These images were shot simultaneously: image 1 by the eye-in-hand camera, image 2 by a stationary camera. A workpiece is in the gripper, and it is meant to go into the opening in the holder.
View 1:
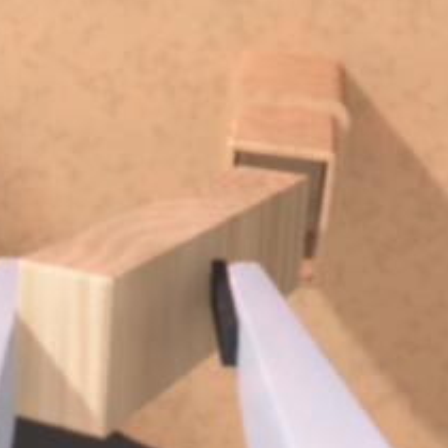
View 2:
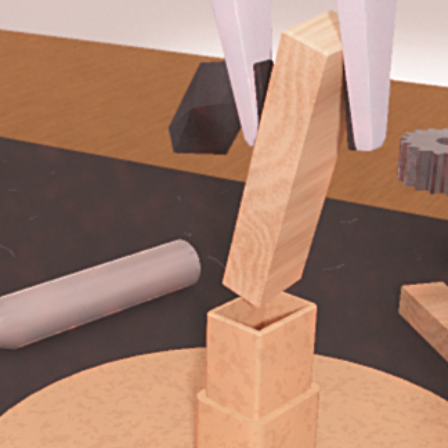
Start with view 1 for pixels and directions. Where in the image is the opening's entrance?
[274, 216]
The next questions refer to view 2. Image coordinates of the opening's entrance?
[262, 308]
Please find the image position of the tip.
[261, 282]
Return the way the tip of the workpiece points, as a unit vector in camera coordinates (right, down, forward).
[-0.16, 0.74, 0.65]
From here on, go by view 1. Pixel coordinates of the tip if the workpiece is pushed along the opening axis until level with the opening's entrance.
[272, 207]
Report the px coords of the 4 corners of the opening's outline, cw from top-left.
[234, 149], [328, 161], [313, 282], [222, 269]
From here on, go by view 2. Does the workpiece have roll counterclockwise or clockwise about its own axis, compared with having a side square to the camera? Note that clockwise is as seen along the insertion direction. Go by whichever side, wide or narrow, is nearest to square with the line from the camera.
clockwise
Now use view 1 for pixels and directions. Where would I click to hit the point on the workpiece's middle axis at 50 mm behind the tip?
[106, 321]
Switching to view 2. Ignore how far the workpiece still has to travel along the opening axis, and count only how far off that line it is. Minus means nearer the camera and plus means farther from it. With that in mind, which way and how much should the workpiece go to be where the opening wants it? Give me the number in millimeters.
+1 mm
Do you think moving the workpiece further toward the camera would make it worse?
Yes
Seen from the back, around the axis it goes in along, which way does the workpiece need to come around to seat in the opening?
Clockwise
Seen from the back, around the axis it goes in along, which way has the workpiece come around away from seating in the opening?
Counterclockwise
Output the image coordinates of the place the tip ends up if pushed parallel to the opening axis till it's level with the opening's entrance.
[260, 310]
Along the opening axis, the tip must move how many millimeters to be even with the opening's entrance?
7 mm
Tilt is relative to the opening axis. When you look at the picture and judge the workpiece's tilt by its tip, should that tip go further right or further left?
The tip should go further right.
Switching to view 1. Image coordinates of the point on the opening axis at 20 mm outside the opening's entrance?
[268, 271]
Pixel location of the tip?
[270, 224]
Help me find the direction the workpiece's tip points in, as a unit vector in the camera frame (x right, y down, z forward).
[0.45, -0.06, 0.89]
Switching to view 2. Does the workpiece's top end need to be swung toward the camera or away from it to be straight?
The top end needs to be swung away from the camera.
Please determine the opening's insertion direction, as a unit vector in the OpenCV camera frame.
[-0.02, 0.91, 0.42]
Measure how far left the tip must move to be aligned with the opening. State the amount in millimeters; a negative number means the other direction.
0
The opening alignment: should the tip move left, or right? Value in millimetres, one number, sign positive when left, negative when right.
0
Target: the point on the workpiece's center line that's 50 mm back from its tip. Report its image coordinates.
[316, 79]
